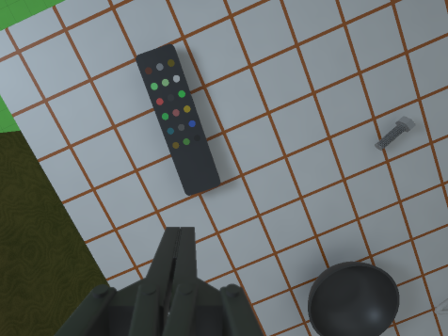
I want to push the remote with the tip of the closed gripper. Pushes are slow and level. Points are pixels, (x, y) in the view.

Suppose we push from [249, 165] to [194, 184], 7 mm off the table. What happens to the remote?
It slides, and turns clockwise by about 20° (seen from above).
